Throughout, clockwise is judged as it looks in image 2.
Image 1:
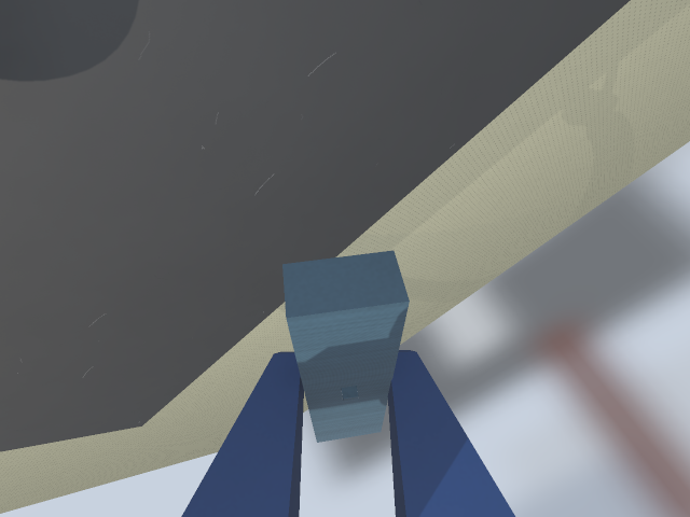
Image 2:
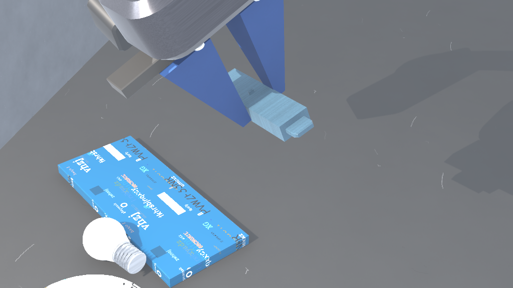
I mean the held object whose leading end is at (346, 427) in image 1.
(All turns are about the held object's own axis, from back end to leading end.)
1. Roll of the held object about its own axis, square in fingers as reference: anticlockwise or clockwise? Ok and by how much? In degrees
clockwise, 8°
